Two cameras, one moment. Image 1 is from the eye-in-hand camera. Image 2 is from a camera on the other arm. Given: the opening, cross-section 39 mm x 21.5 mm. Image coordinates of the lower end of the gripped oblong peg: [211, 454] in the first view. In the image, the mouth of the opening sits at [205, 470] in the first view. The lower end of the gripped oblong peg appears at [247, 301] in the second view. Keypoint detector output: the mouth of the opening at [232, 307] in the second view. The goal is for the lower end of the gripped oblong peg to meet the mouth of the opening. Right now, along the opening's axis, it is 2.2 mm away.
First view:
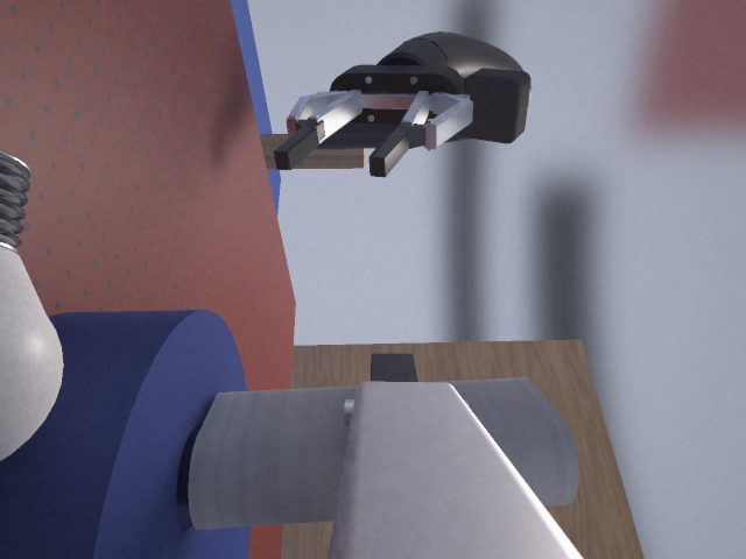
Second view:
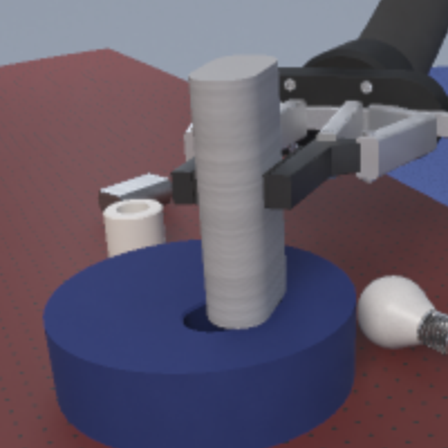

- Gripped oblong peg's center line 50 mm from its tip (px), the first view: [416, 442]
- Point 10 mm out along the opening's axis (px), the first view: [246, 469]
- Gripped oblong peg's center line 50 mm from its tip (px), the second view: [239, 163]
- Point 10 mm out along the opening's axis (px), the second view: [230, 281]
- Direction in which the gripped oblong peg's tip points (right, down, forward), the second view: [0.06, 0.80, 0.60]
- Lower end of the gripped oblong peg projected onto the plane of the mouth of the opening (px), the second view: [247, 307]
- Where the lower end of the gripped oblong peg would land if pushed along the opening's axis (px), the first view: [202, 454]
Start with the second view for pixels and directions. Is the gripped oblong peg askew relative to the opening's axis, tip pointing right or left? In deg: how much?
0 degrees
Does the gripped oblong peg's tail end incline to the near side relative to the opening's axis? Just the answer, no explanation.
Yes
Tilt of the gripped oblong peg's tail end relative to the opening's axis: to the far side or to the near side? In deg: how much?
Near side, 2 degrees
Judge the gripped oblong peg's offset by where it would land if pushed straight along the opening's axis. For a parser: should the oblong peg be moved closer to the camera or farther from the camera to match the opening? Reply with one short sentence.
It should be moved farther from the camera.
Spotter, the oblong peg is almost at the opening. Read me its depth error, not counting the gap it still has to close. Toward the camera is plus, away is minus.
+0.8 mm
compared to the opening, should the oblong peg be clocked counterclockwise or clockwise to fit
clockwise
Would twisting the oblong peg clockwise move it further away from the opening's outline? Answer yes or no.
No
